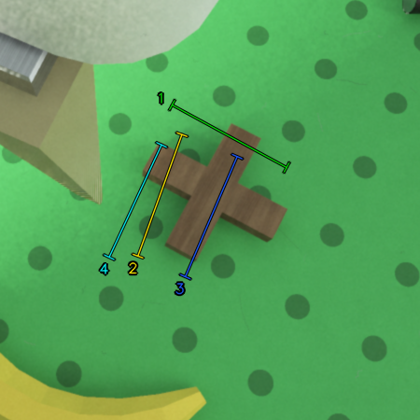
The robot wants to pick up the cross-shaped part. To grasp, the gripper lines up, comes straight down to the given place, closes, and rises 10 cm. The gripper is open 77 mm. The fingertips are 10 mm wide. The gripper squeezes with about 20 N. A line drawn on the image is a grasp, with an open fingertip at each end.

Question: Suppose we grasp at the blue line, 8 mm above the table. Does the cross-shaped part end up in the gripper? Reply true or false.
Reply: false
